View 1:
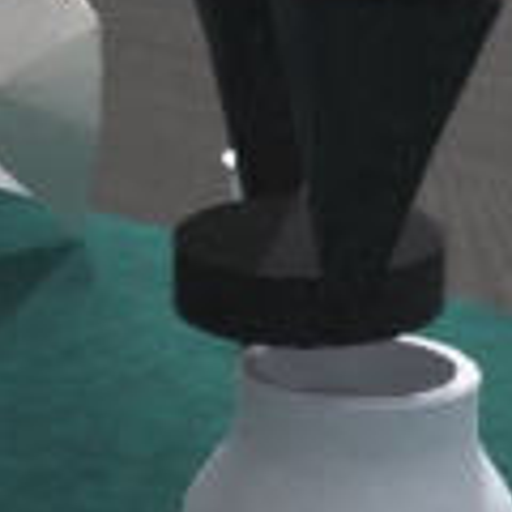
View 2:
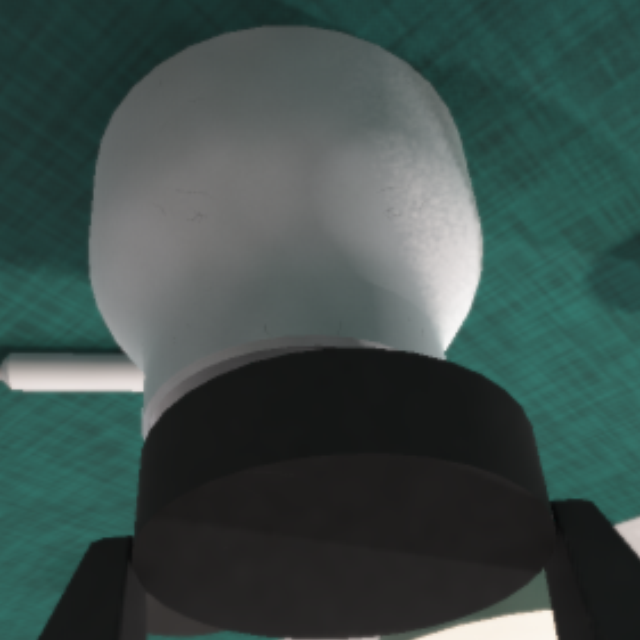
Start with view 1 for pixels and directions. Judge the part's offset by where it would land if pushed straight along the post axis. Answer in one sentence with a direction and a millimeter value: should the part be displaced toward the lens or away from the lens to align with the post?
It should be displaced 2.3 mm toward the lens.

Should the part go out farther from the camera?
No

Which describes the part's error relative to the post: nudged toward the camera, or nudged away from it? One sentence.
It's nudged away from the camera.

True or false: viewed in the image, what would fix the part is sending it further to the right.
True

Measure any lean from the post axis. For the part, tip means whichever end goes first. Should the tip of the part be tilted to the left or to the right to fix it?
The tip should be tilted to the left.

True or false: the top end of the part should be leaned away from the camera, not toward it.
True

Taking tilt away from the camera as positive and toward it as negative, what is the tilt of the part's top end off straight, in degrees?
-2°

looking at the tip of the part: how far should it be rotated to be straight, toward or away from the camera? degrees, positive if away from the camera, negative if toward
-2°
